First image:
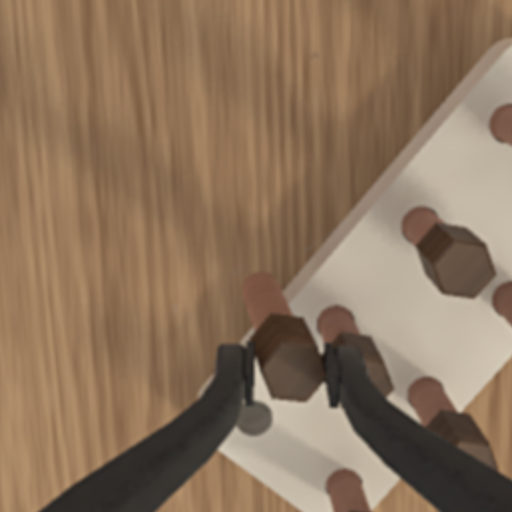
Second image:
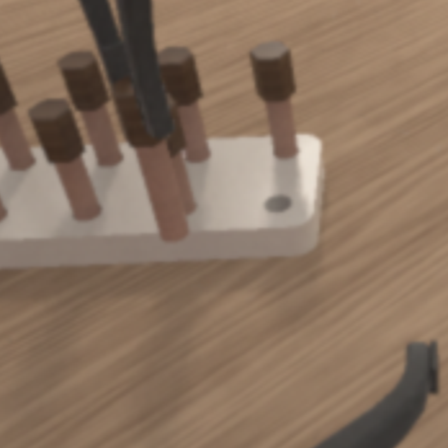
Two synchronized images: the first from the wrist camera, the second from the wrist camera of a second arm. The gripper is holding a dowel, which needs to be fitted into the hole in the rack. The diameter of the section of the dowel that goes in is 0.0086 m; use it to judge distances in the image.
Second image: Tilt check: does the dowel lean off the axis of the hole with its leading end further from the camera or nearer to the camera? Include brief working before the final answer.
If it were straight, the dowel would be seen about 52° from end-on
It's seen about 56° from end-on
Its back end leans 56 - 52 = 4° further from the camera, so its leading end points nearer to the camera
Answer: Nearer

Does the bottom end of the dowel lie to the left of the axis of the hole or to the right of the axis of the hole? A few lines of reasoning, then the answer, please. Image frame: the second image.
Leading end at [175, 233], hole at [277, 203]
Gap along the axis ≈ 7.2 mm
Pushed straight in, it lands at [180, 251]
Its miss has a component of 105.9 px to the left
Scale that way ≈ 3.27 px/mm
Offset = 105.9 / 3.27 = 32.4 mm
Answer: Left

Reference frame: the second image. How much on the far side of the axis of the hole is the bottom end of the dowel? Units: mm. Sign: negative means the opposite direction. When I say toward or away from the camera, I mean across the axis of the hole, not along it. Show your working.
The second image: leading end at [175, 233], hole at [277, 203]
The first image: leading end at [260, 289], hole at [253, 418]
Let g be the gap along the axis, d the offset away from the second image's camera, and s the offset to the right in the second image
s ≈ -32.3 mm
In the second image it looks -3.4 mm out along the axis: 0.79 g + 0.61 d + 0.05 s = -3.4
In the first image it looks 5.8 mm across the axis (right is positive): 0.86 d - 0.51 s = 5.8
Solving: g = 7.3 mm, d = -12.4 mm
Answer: -12.4
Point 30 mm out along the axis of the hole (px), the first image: [262, 476]
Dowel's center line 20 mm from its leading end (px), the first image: [272, 319]
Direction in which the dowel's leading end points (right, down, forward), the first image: [-0.11, -0.25, 0.96]
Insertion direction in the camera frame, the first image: [-0.04, -0.22, 0.97]
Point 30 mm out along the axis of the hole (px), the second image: [263, 124]
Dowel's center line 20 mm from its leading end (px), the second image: [158, 176]
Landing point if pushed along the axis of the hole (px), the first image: [258, 280]
